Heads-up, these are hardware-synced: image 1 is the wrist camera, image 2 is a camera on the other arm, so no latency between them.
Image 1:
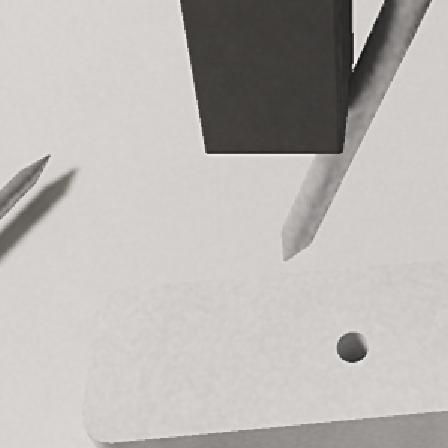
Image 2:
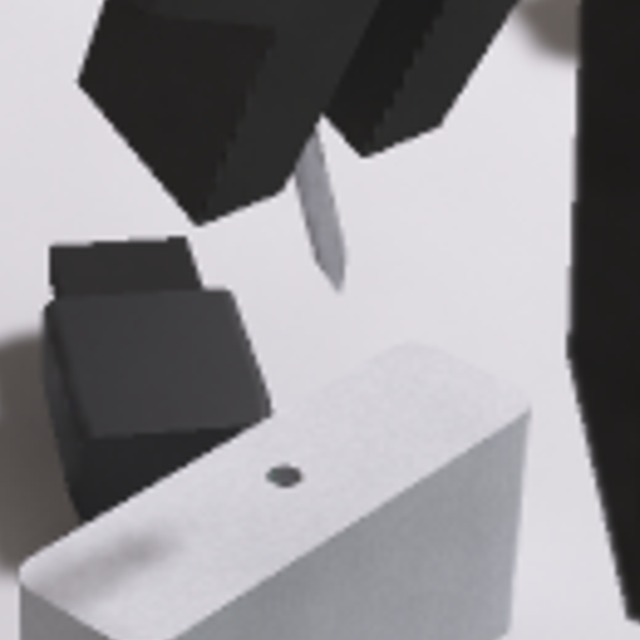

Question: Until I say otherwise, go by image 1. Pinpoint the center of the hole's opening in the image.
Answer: (352, 347)

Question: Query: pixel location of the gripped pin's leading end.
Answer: (285, 259)

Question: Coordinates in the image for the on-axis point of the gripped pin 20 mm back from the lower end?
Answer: (345, 132)

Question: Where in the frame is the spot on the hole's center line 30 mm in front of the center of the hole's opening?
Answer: (339, 181)

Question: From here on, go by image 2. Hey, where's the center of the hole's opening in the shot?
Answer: (284, 476)

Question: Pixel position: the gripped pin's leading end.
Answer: (339, 292)

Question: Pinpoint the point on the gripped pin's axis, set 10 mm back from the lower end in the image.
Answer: (319, 208)

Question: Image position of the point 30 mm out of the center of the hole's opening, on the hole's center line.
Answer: (297, 181)

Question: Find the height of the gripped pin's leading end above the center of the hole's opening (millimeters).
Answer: 17.1

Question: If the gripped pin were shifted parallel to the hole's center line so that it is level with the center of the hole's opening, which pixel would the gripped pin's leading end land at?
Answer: (331, 455)

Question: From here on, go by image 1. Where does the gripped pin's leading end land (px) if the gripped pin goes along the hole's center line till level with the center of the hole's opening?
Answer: (299, 344)

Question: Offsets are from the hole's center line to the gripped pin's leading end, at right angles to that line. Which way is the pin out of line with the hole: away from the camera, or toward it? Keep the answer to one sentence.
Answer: It is out of line away from the camera.

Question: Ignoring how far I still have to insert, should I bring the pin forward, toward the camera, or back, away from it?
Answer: I should bring it forward.

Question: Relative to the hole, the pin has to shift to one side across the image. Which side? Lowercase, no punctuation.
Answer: right

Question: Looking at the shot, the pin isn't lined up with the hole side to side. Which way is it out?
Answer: Left

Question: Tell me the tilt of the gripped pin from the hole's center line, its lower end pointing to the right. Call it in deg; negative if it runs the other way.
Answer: -18

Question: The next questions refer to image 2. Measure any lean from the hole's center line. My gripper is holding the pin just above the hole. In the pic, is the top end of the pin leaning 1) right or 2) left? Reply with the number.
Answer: 2

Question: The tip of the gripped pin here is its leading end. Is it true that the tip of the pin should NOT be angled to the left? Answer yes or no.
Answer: no
